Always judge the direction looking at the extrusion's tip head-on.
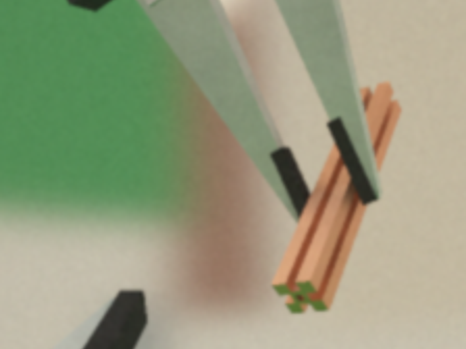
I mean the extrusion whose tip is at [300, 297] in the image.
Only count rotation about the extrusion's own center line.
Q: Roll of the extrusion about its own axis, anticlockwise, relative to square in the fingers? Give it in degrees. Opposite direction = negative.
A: -6.2
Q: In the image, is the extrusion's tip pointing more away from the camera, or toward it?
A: Toward
